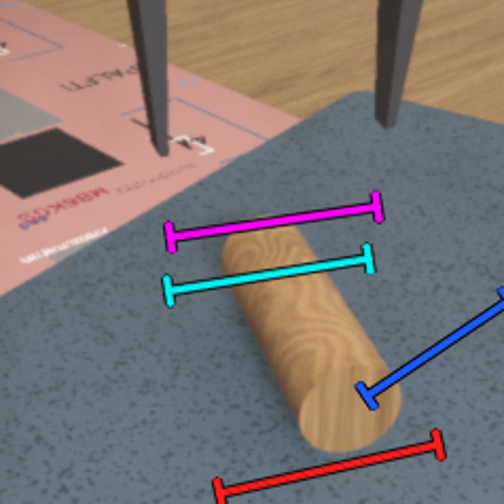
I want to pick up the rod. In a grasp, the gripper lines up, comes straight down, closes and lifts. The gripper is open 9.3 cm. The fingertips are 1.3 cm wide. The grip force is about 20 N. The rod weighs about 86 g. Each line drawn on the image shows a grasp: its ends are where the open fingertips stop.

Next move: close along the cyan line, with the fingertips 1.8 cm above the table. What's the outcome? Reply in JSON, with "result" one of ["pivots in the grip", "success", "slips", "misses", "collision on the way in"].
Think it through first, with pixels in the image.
Open fingertips: (168, 291) and (368, 258)
Way in: clear.
The fingers overlap it by 2.1 cm from their tips.
Width at the pads: 3.9 cm
Once gripped, the pads press on it head-on.
Weight: about 86 g
Center of mass: (302, 324), 4.5 cm horizontally from the middle of where it's gripped
The pads can hold that.
Answer: {"result": "success"}
